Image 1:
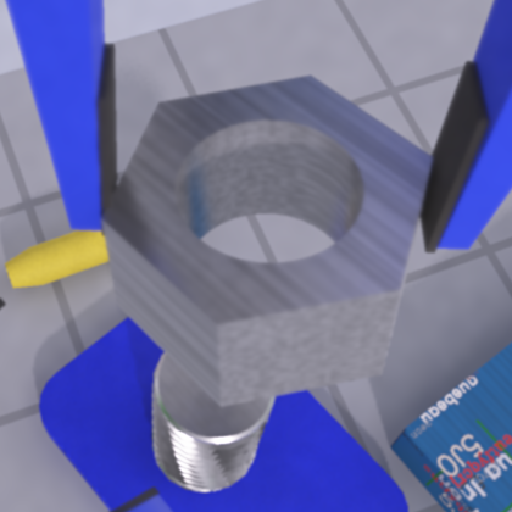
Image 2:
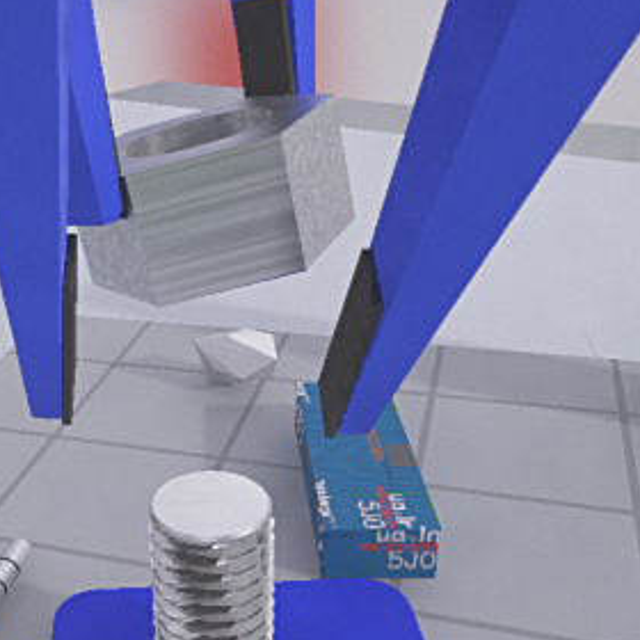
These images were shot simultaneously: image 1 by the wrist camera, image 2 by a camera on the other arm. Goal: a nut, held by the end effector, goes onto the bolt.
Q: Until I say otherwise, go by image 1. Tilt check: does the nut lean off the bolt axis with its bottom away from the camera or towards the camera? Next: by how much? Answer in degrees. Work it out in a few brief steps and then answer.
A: Bottom at (266, 278)
20 mm back along its center line: (268, 189)
If it were straight, that would be at (283, 211)
The difference has a component of 20.4 px away from the camera
At about 6.64 px/mm, that's 20.4 / 6.64 = 3.1 mm
Its upper end leans asin(3.1 / 20) = 9° that way, so its bottom points towards the camera
Answer: towards, 9°
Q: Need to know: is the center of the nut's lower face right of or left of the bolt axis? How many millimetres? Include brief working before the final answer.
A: Bottom at (266, 278), bolt at (215, 382)
Gap along the axis ≈ 47.4 mm
Pushed straight on, it lands at (238, 384)
Its miss has a component of 23.3 px right
Scale that way ≈ 5.29 px/mm
Offset = 23.3 / 5.29 = 4.4 mm
Answer: right, 4.4 mm
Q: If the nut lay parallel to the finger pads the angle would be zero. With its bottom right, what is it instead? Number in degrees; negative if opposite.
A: 5
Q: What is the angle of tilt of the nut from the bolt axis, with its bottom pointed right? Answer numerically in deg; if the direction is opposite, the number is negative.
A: 7
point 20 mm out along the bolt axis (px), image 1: (222, 343)
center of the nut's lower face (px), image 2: (221, 253)
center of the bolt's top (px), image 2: (210, 502)
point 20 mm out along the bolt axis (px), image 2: (207, 408)
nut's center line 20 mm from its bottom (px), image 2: (194, 134)
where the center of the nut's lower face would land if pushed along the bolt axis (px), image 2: (225, 492)
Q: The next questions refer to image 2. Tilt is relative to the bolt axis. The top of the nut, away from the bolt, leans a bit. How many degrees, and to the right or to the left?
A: 11° to the left
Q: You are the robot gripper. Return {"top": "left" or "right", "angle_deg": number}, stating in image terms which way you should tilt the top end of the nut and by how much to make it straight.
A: {"top": "right", "angle_deg": 11}
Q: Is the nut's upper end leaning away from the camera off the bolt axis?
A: yes
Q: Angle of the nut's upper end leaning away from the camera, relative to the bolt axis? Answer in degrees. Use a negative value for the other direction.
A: 2
